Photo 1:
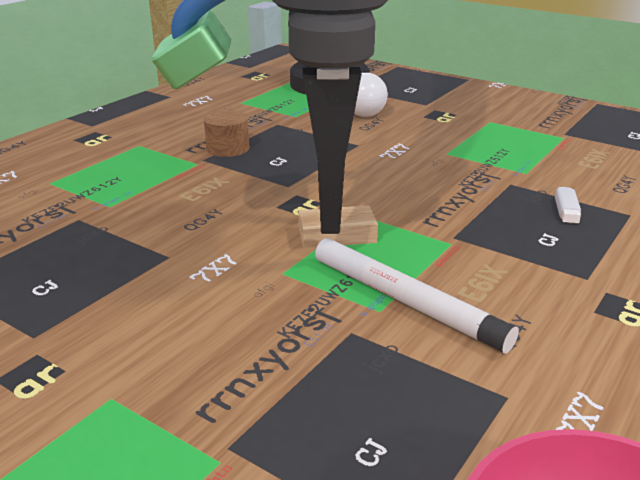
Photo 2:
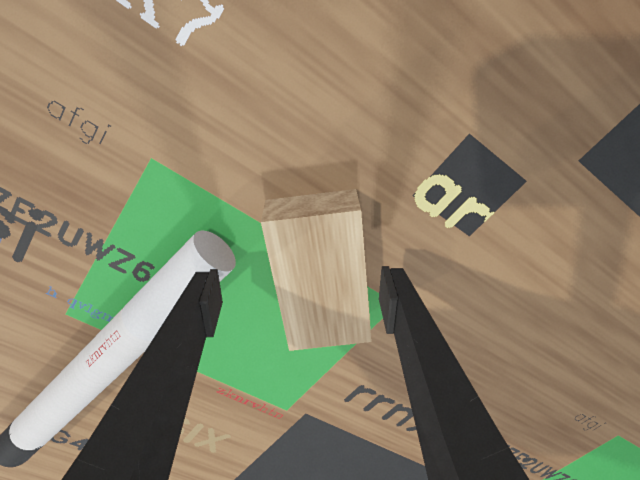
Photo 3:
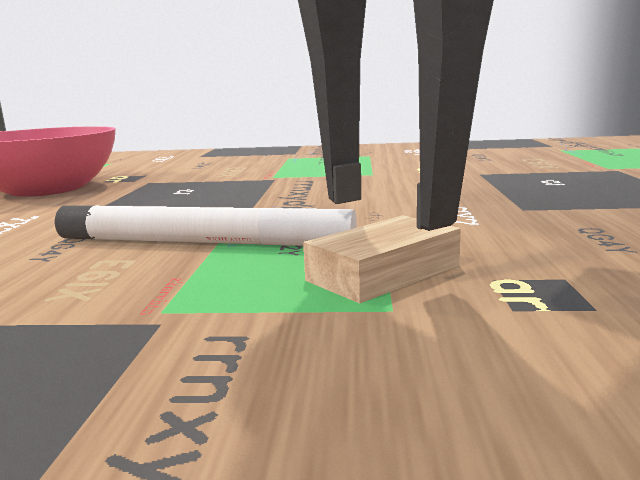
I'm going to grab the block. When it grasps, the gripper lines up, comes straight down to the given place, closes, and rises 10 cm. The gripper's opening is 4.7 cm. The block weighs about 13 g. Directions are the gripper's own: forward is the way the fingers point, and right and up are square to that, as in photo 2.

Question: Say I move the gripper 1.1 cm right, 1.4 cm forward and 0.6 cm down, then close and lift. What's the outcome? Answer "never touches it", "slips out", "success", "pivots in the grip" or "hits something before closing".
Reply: success

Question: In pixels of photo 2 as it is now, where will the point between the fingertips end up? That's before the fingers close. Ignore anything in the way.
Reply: (333, 271)

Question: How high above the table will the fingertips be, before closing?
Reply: 0.6 cm

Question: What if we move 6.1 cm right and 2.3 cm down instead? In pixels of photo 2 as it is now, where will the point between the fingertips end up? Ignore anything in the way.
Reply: (488, 337)

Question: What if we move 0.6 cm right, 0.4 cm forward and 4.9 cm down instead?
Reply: (320, 384)
